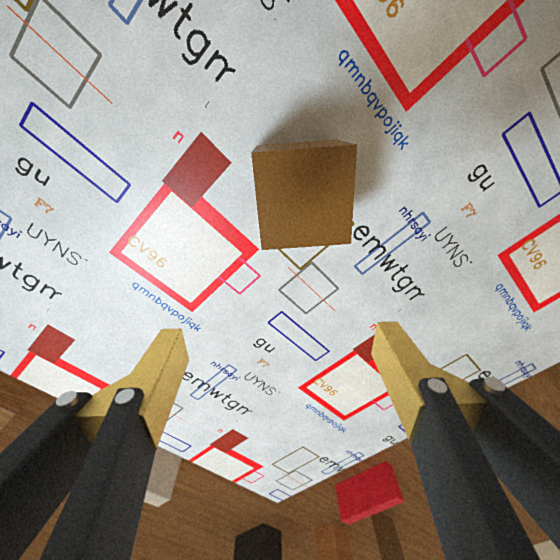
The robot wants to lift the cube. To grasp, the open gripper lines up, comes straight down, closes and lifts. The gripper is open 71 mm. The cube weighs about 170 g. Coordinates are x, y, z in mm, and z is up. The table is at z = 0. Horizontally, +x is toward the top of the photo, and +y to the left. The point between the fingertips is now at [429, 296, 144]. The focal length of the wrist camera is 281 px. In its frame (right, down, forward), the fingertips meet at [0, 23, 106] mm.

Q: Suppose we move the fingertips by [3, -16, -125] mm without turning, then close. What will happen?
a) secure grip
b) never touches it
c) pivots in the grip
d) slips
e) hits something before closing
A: a

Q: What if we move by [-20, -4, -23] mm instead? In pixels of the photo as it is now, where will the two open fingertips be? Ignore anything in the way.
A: [213, 343] and [360, 338]

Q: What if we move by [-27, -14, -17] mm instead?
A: [233, 362] and [382, 357]
